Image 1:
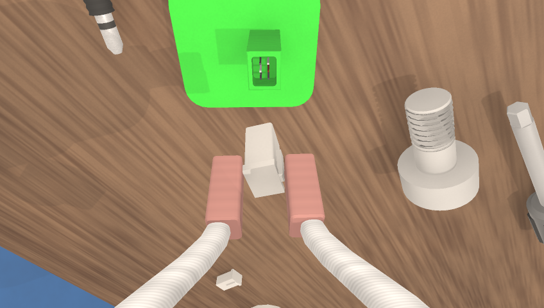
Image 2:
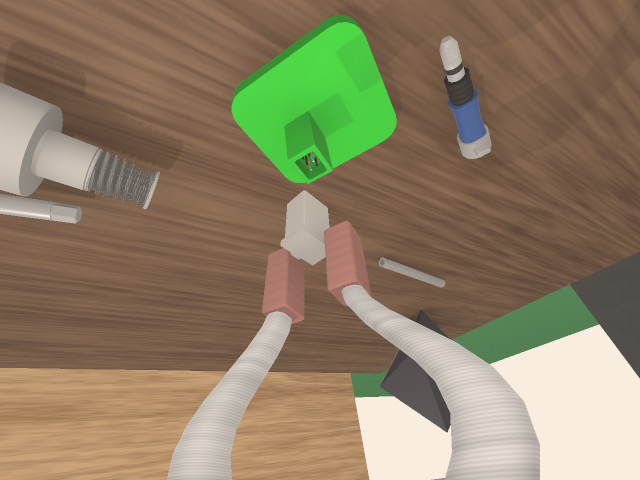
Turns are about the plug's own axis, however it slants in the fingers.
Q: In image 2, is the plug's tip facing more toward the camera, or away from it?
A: away

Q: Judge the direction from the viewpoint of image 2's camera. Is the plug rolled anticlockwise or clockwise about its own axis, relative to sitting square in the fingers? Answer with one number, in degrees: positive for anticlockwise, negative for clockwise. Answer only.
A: 14
